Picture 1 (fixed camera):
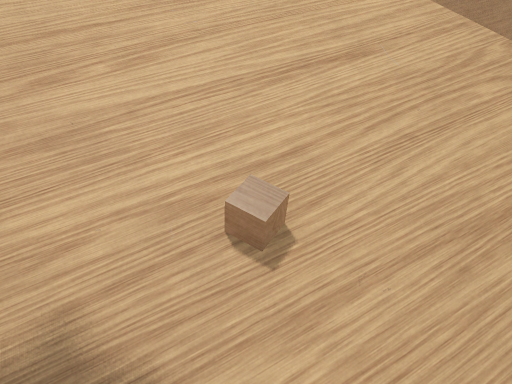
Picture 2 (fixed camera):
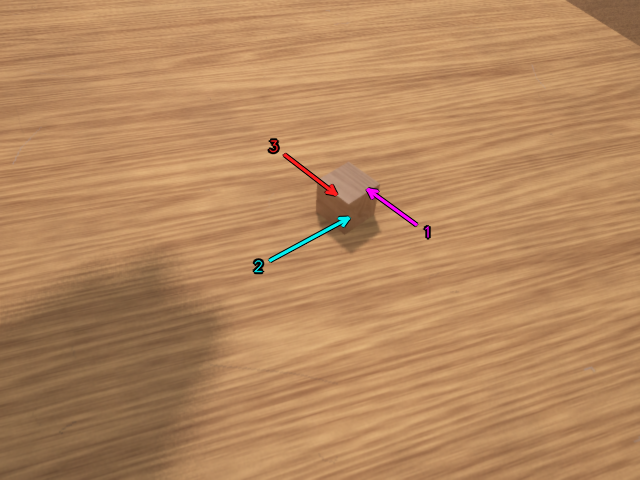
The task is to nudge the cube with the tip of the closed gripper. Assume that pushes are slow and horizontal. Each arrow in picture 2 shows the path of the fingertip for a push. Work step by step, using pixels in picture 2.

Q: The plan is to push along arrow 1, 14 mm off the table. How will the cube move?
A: Center of mass: [346, 198]
Path: [415, 224] to [368, 189]
Looking along the push, its line passes 9 mm right of the center of mass.
Pushing on the right turns it counterclockwise.
Answer: It slides, and turns counterclockwise by about 50° (seen from above).
